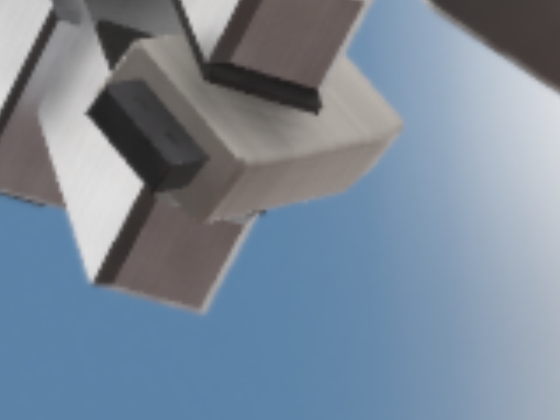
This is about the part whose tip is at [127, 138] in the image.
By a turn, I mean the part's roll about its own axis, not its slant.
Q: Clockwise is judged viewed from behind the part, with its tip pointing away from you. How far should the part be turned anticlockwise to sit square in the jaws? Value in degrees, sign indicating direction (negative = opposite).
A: -10
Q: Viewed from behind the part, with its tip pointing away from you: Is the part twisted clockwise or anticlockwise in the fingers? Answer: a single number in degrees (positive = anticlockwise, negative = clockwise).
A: 10
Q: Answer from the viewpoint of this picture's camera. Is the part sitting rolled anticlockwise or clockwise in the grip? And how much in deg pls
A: 10° clockwise
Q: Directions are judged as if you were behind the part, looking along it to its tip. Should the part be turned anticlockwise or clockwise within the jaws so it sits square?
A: clockwise
